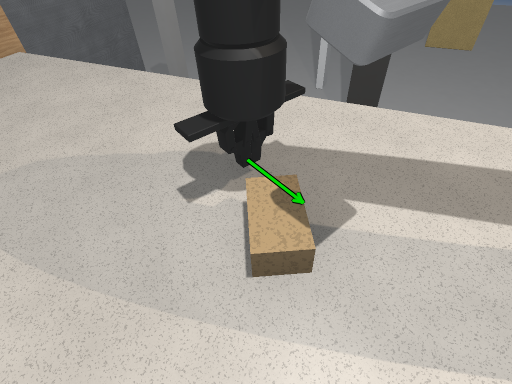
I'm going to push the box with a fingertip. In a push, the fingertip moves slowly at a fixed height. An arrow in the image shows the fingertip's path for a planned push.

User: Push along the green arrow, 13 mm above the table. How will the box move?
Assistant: It slides, and turns clockwise by about 25° (seen from above).
